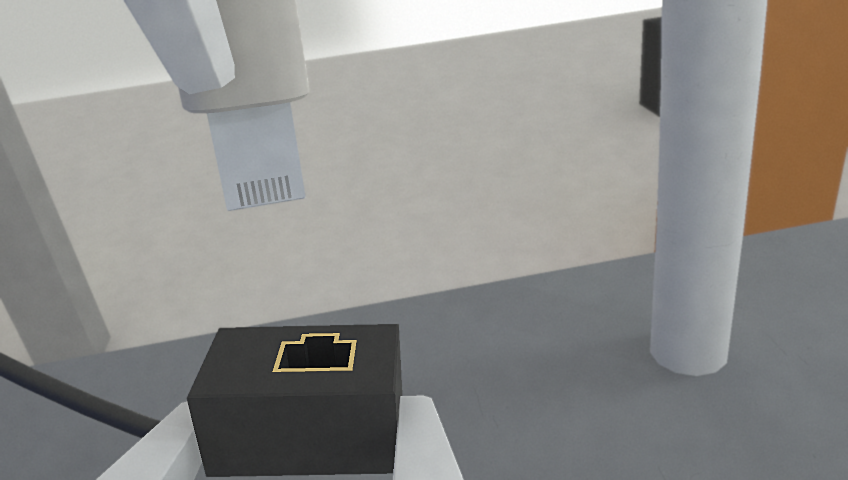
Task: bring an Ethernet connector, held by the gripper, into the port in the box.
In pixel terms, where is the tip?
[265, 199]
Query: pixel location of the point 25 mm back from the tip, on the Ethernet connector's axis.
[234, 29]
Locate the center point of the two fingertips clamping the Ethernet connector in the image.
[243, 63]
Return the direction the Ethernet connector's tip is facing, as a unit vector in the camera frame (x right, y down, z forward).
[0.09, 0.92, 0.37]
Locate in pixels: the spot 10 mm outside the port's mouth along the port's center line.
[309, 307]
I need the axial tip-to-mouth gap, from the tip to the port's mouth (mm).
30 mm
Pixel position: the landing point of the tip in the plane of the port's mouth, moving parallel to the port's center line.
[289, 356]
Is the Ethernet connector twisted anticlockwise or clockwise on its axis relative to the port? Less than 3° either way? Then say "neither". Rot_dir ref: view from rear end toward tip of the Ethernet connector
Anticlockwise
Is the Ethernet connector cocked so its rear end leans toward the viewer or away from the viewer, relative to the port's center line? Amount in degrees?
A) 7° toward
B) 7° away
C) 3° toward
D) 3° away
B
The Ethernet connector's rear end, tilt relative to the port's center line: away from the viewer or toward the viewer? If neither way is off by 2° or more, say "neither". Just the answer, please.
Away
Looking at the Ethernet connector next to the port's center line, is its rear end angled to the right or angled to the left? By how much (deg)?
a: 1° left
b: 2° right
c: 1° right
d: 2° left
d
